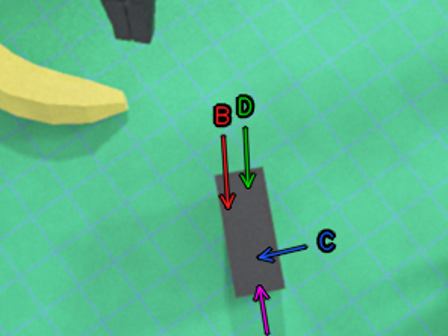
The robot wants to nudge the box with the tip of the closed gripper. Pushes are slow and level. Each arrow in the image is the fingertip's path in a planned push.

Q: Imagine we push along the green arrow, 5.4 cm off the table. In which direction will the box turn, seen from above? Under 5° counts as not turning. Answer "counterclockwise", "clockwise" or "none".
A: none
